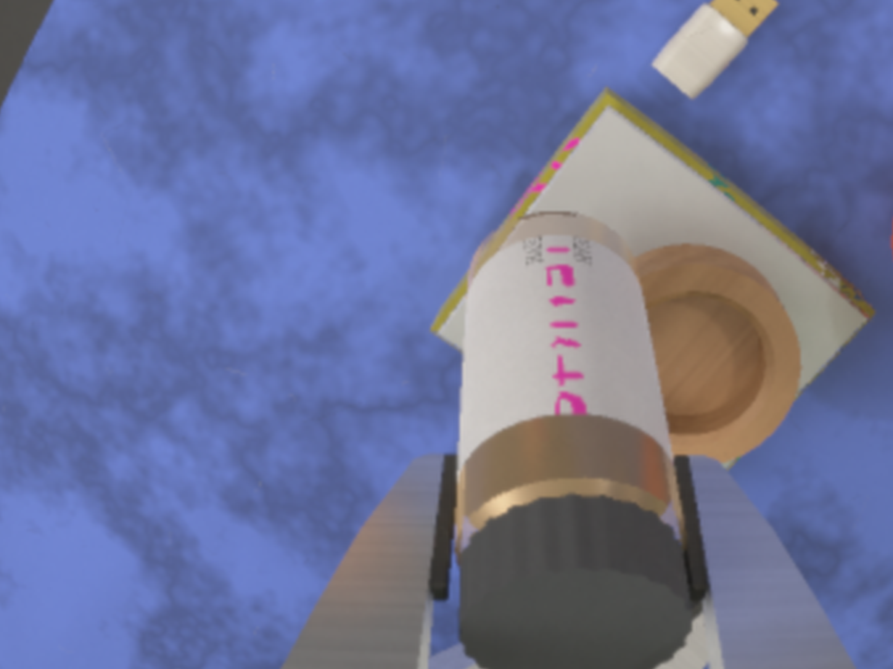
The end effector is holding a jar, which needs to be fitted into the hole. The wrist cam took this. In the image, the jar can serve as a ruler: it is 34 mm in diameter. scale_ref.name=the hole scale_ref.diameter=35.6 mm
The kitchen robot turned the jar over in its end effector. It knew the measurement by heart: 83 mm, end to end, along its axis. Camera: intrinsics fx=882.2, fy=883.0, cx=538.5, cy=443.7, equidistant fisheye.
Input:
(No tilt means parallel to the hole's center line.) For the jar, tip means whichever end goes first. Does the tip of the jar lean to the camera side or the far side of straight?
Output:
It leans to the camera side, by 18.3°.

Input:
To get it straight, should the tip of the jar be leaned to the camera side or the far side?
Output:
Lean it 18.3° to the far side.

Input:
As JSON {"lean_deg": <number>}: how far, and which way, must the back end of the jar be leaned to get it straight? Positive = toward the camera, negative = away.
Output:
{"lean_deg": 18.3}

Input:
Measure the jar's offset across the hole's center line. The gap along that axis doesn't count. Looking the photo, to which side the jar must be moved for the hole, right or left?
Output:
Right

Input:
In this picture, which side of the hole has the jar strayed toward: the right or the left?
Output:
It has strayed toward the left.

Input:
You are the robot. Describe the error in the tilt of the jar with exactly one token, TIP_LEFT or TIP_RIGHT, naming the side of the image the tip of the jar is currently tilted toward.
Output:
TIP_LEFT

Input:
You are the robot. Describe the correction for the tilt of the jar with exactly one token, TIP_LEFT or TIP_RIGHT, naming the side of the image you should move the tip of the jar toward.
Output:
TIP_RIGHT

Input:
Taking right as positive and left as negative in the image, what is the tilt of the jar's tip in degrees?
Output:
-3.8°

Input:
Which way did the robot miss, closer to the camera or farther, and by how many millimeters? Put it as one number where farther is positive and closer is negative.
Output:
-30.3 mm

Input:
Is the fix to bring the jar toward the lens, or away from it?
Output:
Away from the lens, 30.3 mm.

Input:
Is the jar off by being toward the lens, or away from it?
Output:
Toward the lens, 30.3 mm.
